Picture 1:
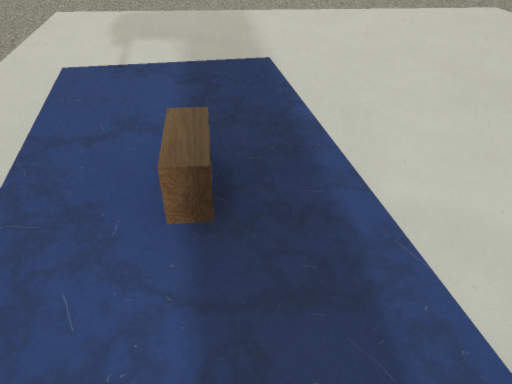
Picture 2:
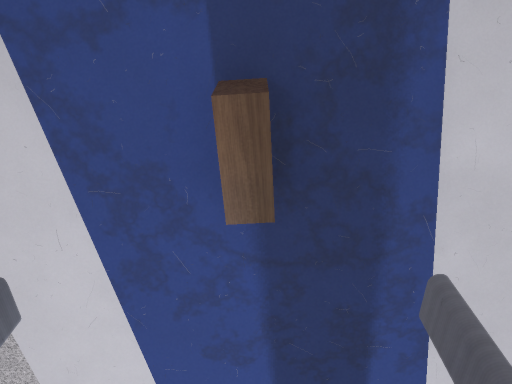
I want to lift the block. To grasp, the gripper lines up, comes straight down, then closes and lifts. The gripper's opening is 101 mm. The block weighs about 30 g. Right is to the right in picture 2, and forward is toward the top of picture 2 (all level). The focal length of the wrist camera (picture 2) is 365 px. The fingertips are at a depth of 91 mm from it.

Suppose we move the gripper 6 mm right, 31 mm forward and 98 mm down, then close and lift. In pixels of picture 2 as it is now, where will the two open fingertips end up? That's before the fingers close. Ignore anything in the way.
(137, 90) and (361, 88)

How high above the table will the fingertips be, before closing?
16 mm

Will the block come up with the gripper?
Yes

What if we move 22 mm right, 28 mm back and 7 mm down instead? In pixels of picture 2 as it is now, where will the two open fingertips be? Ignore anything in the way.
(130, 352) and (465, 350)

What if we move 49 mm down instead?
(95, 203) and (367, 201)

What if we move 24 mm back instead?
(42, 362) and (403, 360)

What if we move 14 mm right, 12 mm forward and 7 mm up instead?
(47, 280) and (510, 277)

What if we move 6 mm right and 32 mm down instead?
(93, 228) and (401, 226)

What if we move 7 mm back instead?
(25, 316) and (415, 314)
